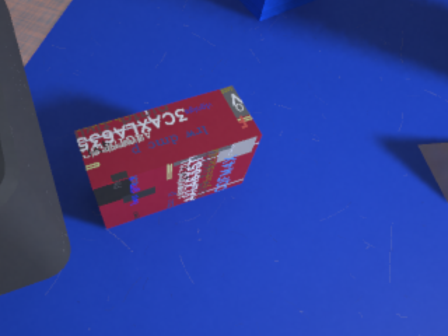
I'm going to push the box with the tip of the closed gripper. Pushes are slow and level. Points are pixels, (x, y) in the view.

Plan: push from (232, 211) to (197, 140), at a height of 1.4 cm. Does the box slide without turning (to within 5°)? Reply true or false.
false
